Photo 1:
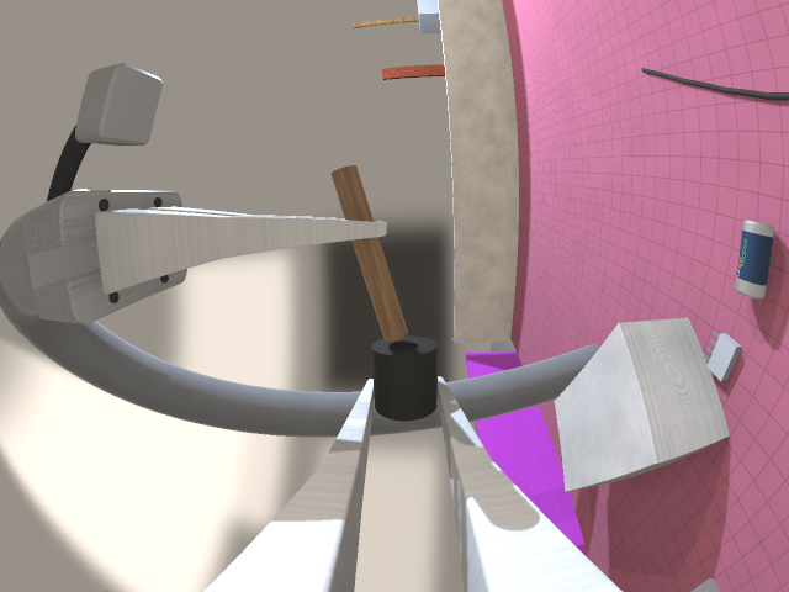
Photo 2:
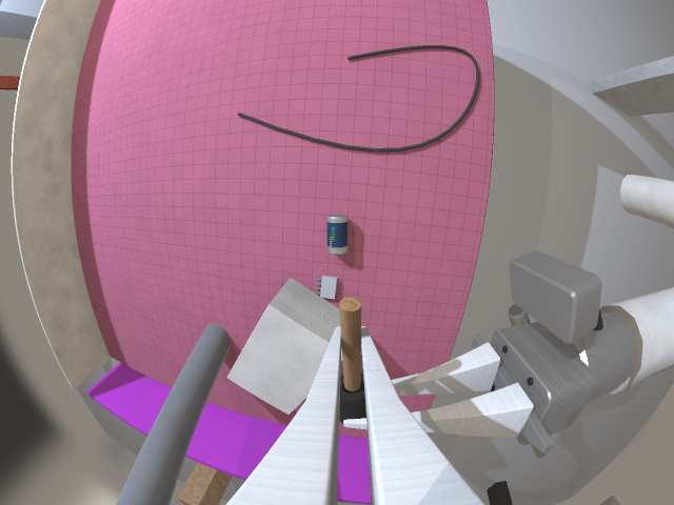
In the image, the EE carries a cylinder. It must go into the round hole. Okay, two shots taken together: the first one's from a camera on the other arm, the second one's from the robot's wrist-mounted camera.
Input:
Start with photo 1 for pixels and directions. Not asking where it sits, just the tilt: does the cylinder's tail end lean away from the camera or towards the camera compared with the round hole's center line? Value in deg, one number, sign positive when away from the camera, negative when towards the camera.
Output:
-7

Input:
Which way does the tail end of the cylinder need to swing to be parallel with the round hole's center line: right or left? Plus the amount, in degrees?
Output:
Right, 15°

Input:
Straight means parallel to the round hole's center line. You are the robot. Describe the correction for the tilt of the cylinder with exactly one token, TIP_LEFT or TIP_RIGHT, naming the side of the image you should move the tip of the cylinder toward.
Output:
TIP_LEFT

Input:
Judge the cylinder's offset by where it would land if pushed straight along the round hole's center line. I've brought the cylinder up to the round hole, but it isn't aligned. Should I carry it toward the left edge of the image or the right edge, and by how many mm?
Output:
The right edge, 2.8 mm

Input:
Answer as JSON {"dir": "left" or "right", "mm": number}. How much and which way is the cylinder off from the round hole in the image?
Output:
{"dir": "left", "mm": 2.8}
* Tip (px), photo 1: (396, 335)
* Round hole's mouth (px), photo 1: (404, 345)
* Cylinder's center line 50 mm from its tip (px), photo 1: (350, 192)
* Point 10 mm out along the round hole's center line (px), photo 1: (403, 317)
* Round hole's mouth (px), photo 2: (352, 385)
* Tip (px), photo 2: (352, 384)
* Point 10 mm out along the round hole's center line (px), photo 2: (349, 372)
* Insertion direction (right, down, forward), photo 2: [0.16, 0.95, 0.25]
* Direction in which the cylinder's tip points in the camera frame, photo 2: [0.05, 0.87, 0.50]
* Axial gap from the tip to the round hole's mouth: 3.7 mm
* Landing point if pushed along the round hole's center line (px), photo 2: (353, 389)
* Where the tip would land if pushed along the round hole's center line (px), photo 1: (396, 345)
